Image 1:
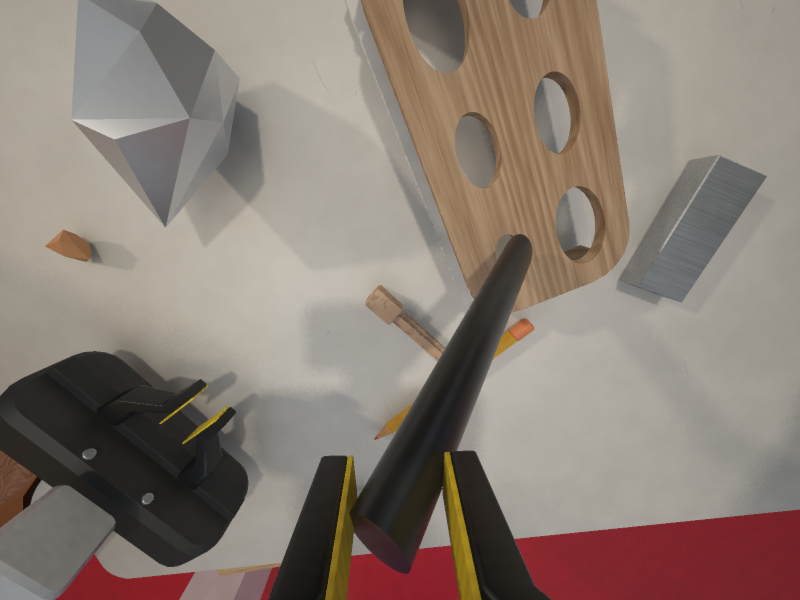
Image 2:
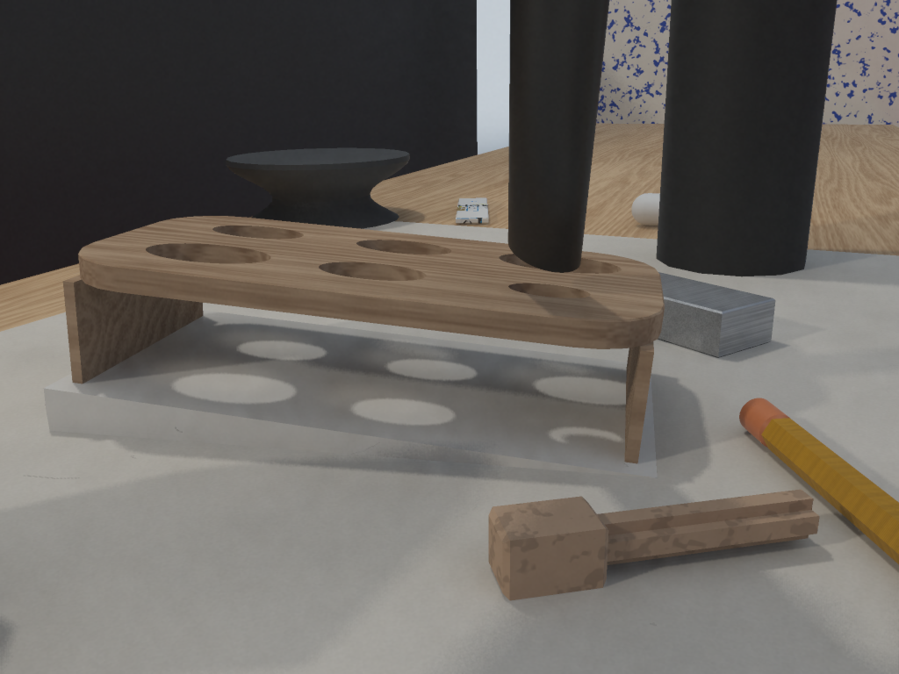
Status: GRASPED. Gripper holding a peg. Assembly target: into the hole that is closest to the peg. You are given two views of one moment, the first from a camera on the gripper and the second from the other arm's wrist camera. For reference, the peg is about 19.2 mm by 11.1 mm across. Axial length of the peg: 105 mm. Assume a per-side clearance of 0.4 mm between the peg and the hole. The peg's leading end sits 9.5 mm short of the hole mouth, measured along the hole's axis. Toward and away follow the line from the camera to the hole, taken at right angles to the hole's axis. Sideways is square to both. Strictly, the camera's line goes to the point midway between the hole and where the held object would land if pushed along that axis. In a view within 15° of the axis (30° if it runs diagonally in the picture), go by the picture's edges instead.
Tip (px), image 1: (517, 256)
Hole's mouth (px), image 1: (510, 256)
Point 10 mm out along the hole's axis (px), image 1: (519, 261)
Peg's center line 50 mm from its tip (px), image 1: (481, 329)
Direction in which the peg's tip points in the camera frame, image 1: [0.49, -0.52, 0.70]
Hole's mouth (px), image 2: (549, 290)
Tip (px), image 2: (544, 251)
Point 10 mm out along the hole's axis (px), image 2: (553, 250)
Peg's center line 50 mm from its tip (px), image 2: (554, 70)
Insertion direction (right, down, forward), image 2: [-0.06, 0.95, 0.32]
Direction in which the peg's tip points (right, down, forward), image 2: [0.05, 0.61, 0.79]
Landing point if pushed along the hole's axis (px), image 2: (540, 289)
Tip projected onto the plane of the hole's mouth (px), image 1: (508, 251)
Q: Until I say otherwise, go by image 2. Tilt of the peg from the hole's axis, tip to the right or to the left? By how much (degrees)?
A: Right, 1°
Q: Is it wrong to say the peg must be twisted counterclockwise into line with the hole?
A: No
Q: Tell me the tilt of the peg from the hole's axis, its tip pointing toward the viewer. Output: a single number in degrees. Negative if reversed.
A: -34
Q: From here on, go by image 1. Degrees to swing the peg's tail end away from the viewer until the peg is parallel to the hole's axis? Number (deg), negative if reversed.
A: 22
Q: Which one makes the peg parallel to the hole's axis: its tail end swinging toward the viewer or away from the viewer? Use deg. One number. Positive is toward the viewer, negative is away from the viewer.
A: -22
